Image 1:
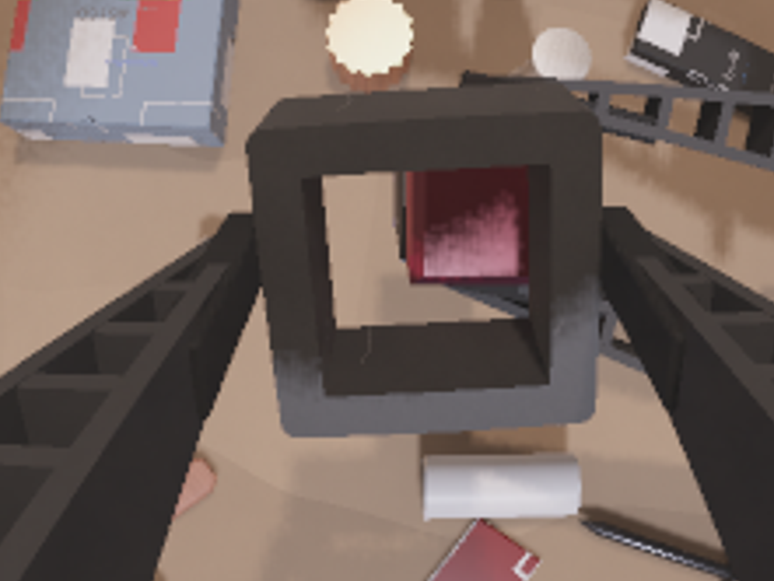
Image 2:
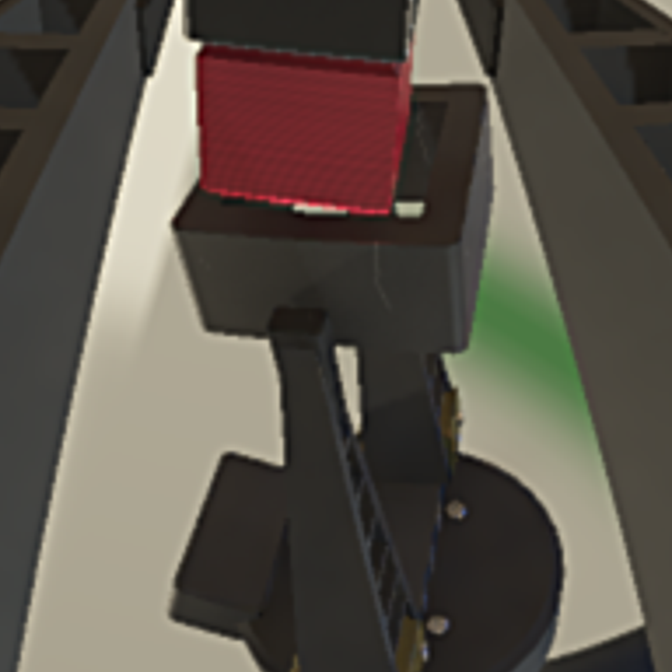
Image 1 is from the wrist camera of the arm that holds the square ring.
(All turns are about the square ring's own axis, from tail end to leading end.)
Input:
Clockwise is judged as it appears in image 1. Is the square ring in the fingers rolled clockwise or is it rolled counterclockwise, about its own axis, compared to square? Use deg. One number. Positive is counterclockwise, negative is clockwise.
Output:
+2.4
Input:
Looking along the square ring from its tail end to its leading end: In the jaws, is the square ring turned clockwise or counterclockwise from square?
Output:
counterclockwise
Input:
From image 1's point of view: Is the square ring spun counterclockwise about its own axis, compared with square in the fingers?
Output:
yes
